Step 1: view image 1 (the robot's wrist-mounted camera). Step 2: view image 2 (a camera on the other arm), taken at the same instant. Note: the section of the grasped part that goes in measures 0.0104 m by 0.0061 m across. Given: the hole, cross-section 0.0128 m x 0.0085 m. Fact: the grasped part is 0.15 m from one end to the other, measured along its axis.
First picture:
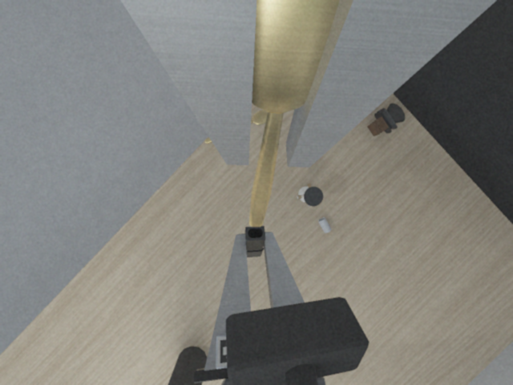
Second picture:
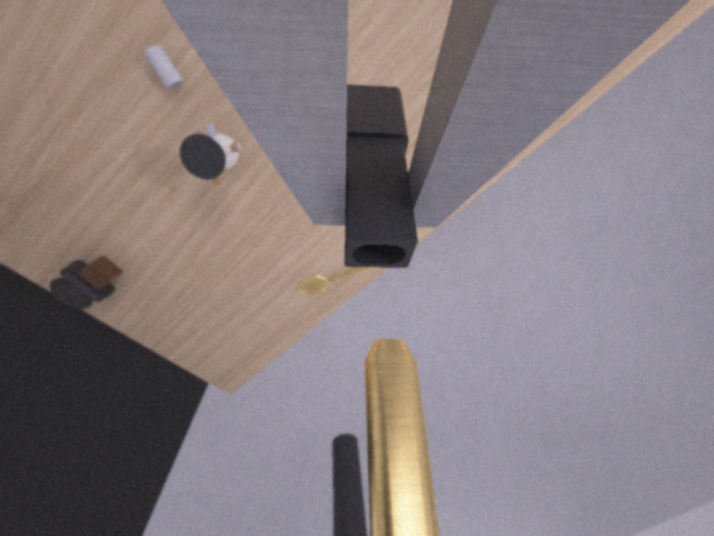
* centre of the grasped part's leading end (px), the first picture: (255, 224)
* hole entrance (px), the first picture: (255, 233)
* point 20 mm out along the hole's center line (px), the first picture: (256, 224)
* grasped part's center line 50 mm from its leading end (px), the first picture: (260, 195)
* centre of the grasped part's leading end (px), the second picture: (388, 342)
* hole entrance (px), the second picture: (379, 255)
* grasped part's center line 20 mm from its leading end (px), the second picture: (398, 460)
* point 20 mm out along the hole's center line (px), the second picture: (384, 337)
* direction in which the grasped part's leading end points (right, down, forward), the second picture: [-0.02, -0.83, 0.55]
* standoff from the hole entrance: 21 mm
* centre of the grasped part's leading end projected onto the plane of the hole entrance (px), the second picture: (383, 255)
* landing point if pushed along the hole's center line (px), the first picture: (254, 232)
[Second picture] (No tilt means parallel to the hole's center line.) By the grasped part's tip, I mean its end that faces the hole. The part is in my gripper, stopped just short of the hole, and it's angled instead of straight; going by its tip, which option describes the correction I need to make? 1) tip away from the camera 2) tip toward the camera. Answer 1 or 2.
2
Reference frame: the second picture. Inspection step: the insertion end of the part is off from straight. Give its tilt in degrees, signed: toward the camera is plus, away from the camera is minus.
-2°
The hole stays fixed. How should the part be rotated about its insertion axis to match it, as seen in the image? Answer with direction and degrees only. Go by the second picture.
counterclockwise 5 degrees
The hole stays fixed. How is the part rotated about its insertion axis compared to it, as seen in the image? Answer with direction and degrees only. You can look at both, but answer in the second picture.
clockwise 5 degrees
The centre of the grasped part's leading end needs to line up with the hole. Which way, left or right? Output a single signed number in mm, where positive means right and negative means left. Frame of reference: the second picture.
-1
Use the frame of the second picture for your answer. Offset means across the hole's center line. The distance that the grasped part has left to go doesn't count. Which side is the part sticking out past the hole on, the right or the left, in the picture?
right
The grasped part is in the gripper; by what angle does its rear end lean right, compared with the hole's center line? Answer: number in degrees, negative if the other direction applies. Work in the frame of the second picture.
1
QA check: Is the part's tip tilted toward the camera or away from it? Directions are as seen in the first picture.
The tip is tilted 2° away from the camera.
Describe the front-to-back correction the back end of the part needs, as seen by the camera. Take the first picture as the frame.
Leaning away from the camera
